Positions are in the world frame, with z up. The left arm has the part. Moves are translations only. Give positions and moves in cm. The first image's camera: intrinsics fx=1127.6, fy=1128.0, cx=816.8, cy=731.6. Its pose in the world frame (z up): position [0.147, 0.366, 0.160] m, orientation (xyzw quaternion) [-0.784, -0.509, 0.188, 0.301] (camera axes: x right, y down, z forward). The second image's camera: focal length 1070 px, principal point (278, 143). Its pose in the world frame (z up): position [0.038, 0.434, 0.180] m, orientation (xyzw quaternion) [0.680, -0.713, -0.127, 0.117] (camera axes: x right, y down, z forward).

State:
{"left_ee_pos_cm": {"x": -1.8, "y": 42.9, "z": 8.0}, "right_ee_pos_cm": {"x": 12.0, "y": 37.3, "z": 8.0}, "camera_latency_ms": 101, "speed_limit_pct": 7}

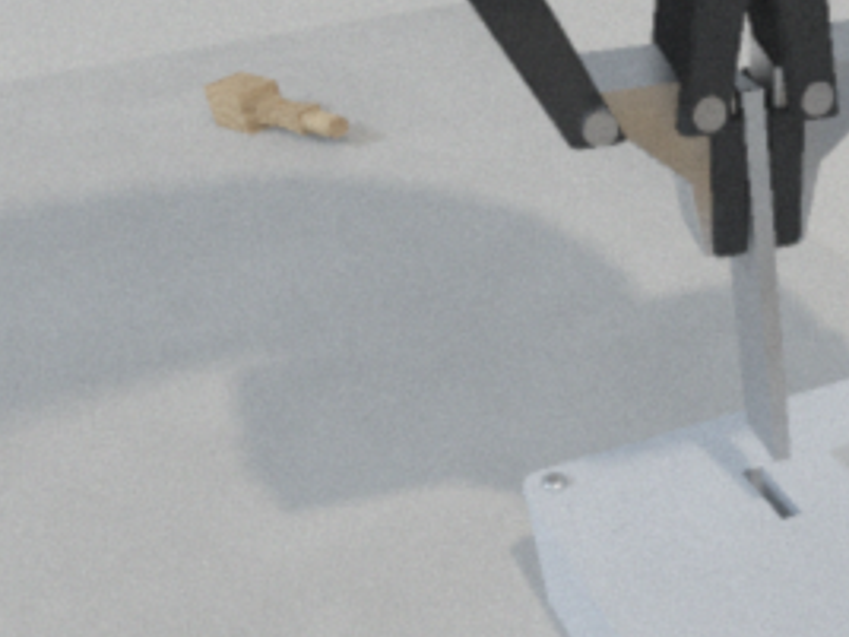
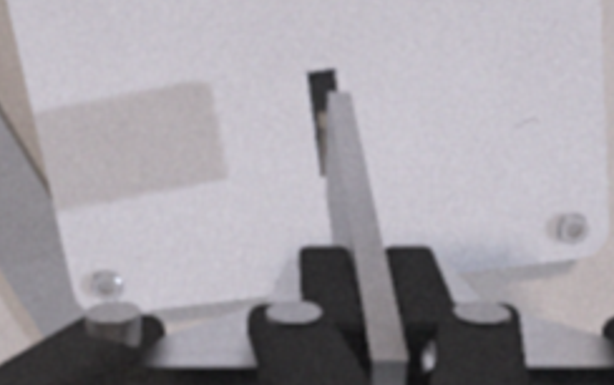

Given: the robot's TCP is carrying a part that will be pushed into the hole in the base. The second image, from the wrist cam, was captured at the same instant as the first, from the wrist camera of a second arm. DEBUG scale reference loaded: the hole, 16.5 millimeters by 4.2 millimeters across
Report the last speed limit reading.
7%
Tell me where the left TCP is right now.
{"x": -1.8, "y": 42.9, "z": 8.0}
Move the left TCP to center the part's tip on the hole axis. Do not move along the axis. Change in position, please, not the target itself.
{"x": -0.1, "y": 0.1, "z": 0.0}
